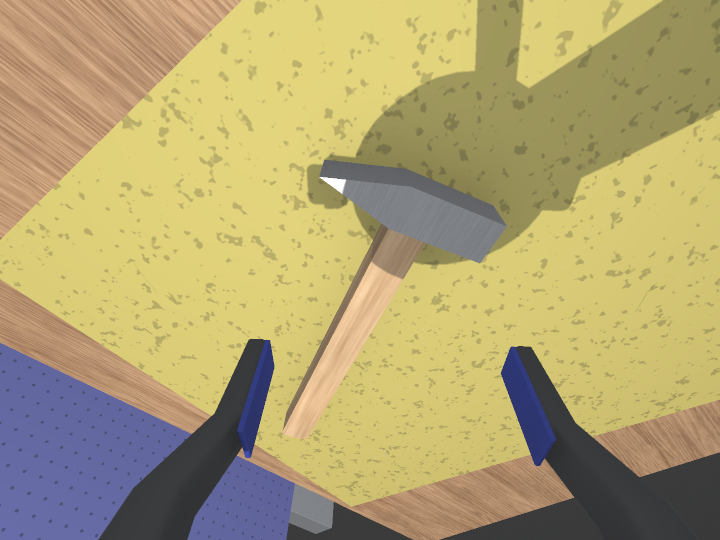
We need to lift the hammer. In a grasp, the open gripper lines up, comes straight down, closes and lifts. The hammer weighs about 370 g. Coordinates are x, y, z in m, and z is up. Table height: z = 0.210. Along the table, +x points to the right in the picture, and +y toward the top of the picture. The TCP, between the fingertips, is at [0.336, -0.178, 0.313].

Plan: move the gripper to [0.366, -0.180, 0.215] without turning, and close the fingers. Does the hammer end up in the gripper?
Yes

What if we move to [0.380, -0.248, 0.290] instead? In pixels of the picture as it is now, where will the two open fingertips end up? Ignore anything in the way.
[392, 417] and [547, 421]

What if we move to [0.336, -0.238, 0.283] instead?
[302, 389] and [457, 394]
